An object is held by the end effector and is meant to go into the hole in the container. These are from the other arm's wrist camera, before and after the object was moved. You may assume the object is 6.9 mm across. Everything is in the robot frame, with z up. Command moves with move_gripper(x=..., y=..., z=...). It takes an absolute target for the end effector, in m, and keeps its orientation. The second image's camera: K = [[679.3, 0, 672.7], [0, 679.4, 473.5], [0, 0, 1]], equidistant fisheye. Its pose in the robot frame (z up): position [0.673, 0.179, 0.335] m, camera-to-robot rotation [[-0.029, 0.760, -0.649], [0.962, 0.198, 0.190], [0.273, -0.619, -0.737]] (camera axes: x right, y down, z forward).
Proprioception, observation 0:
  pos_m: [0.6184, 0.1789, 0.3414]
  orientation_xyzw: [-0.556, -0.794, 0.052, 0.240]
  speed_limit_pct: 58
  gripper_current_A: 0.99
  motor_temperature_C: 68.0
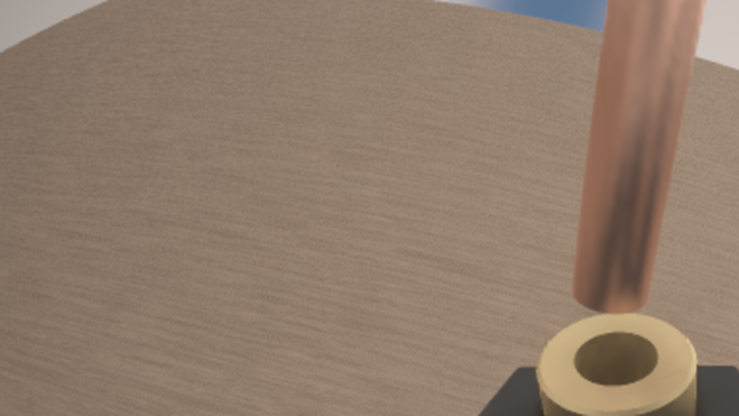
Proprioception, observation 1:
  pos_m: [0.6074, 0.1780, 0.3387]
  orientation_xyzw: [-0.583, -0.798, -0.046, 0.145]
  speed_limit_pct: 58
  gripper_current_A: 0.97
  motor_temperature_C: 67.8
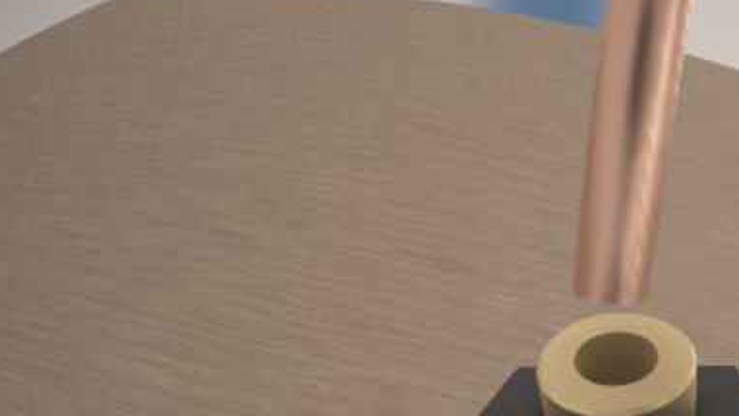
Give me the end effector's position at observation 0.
[0.6184, 0.1789, 0.3414]
